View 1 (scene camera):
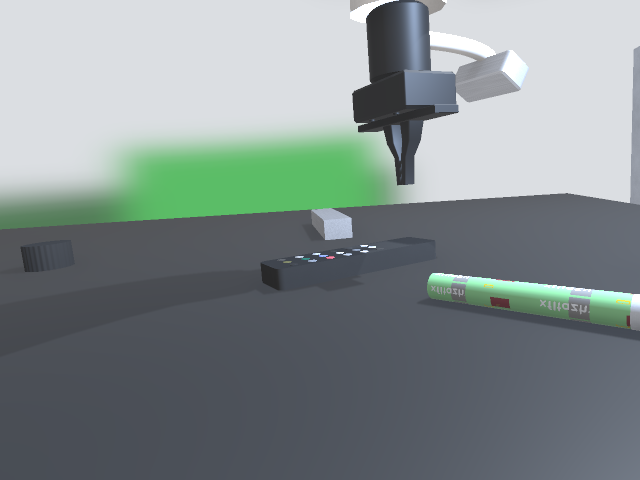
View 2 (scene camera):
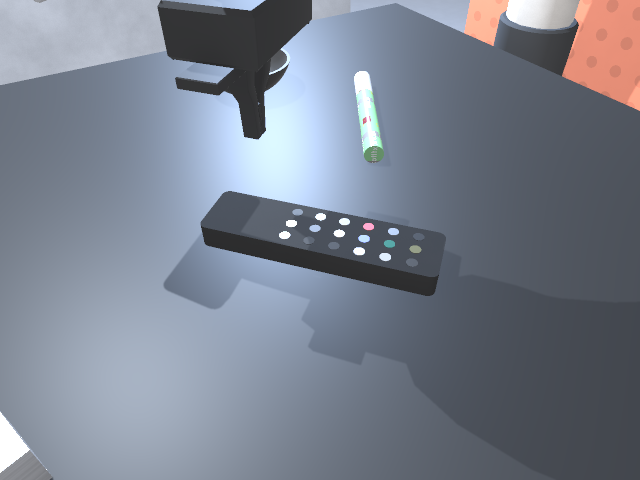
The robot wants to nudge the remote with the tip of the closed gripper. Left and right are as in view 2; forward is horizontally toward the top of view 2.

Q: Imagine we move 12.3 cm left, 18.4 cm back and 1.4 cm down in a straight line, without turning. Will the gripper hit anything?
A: No
